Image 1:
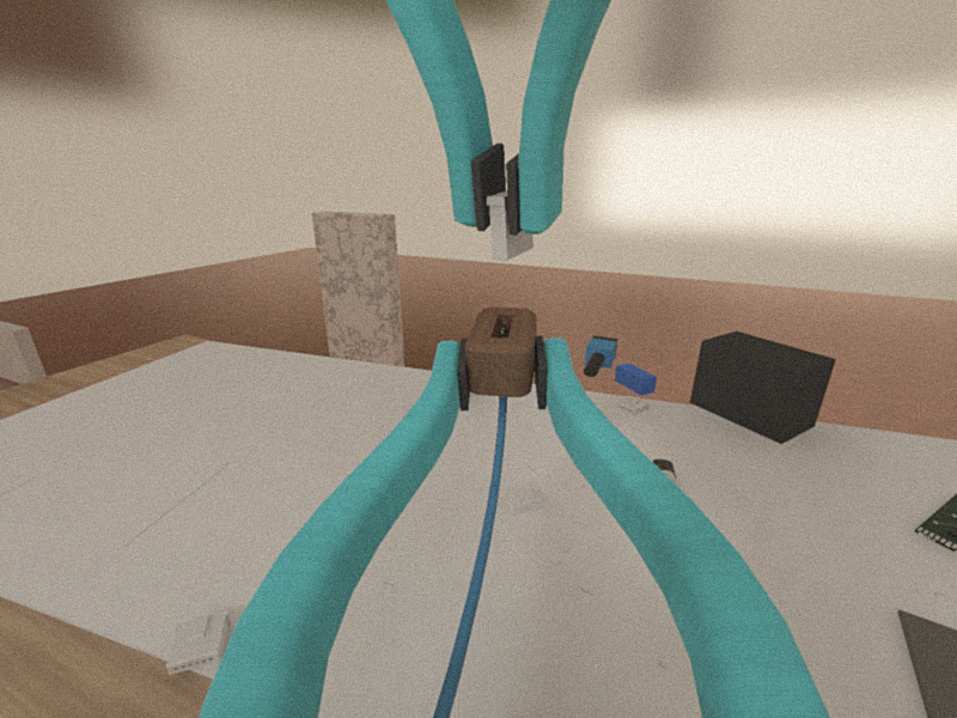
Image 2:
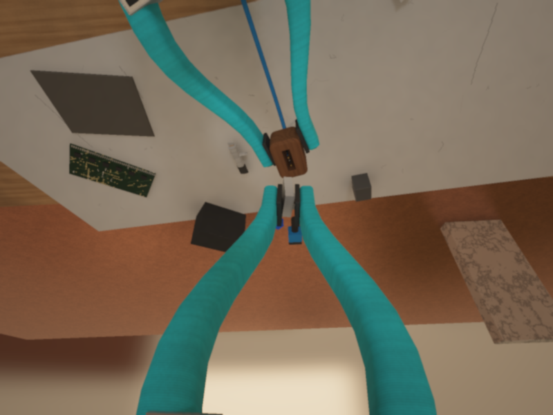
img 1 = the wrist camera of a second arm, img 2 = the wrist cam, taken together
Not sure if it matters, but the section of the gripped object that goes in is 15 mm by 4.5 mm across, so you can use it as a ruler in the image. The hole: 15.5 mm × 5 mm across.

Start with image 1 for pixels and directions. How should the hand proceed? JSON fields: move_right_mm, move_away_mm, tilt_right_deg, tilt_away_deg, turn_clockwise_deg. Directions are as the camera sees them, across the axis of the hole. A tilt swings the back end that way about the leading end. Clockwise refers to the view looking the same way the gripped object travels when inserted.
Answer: {"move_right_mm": -3.4, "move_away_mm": -2.5, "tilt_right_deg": 2, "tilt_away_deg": -5, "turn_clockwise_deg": -23}
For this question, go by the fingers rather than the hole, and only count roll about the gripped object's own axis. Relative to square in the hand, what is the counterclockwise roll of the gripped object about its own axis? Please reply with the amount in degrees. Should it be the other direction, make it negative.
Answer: -7.1
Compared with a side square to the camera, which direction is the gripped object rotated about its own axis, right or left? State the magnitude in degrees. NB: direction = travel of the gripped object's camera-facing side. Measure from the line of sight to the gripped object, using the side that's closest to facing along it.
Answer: left, 29.6°
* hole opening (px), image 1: (502, 325)
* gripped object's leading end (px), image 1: (513, 254)
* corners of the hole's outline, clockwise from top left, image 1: (497, 314), (513, 314), (508, 338), (490, 337)
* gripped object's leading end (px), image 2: (286, 186)
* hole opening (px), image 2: (289, 160)
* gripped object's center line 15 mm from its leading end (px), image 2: (288, 205)
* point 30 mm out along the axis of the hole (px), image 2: (290, 192)
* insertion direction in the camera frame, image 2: [0.00, -0.69, 0.72]
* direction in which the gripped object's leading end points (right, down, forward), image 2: [-0.06, -0.74, 0.67]
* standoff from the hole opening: 20.7 mm
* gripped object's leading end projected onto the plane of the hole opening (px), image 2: (285, 165)
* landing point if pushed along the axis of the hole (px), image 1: (514, 321)
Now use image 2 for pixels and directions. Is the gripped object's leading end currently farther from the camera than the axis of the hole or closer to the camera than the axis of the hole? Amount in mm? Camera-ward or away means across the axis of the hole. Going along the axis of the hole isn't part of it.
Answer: farther, 3.6 mm
